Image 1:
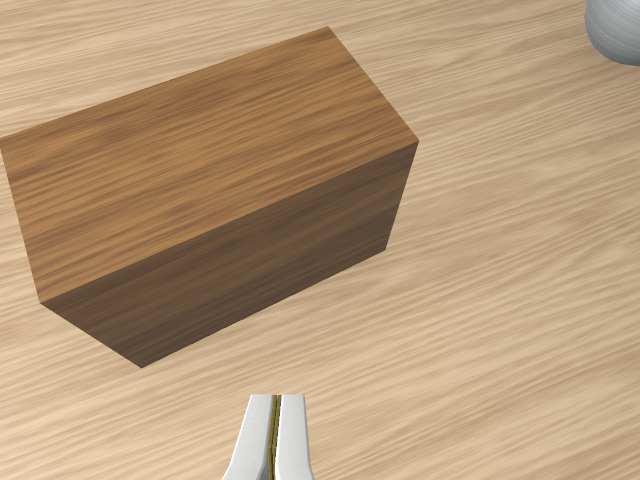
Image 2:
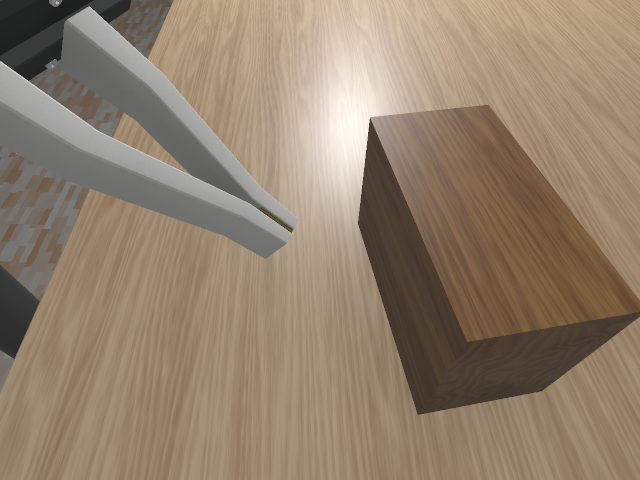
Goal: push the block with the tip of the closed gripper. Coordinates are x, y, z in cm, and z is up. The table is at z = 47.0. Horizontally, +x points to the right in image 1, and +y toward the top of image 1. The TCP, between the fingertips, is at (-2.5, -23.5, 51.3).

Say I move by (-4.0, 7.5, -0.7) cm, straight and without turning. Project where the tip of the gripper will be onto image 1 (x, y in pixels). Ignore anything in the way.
(178, 202)

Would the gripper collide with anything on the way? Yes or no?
Yes

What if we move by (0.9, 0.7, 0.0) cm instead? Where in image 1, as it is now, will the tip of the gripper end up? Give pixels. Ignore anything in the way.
(312, 395)

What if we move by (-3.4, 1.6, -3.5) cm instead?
(191, 384)

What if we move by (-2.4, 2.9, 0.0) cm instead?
(204, 320)
